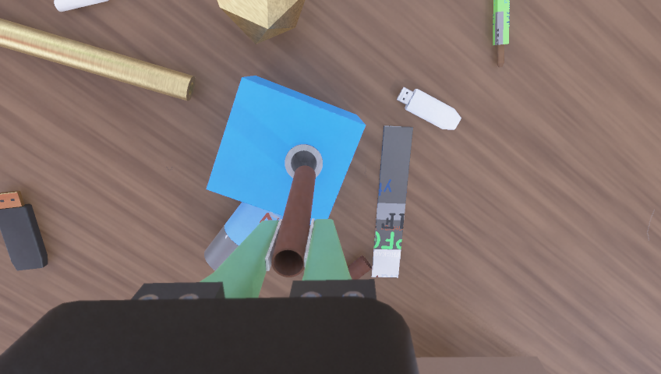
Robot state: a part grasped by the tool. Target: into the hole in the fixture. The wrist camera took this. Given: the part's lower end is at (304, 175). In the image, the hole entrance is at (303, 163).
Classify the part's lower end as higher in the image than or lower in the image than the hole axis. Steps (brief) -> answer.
Tip at (304, 175), hole at (303, 163)
Gap along the axis ≈ 2.6 mm
Pushed straight in, it lands at (305, 174)
Its miss has a component of 11.1 px down in the image
Scale that way ≈ 2.03 px/mm
Offset = 11.1 / 2.03 = 5.5 mm
Answer: Lower
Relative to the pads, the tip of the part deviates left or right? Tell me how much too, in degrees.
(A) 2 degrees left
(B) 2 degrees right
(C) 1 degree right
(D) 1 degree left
A
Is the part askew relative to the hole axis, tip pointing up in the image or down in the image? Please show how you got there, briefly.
Tip at (304, 175)
50 mm back along its center line: (296, 222)
If it were straight, that would be at (301, 209)
The difference has a component of 12.6 px down in the image
At about 2.59 px/mm, that's 12.6 / 2.59 = 4.9 mm
Its tail end leans asin(4.9 / 50) = 6° that way, so its tip points up in the image
Answer: Up
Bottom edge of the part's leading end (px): (305, 185)
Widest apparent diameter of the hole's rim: 26 px
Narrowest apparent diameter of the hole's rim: 25 px
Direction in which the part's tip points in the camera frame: [0.01, -0.36, 0.93]
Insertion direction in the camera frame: [-0.03, -0.27, 0.96]
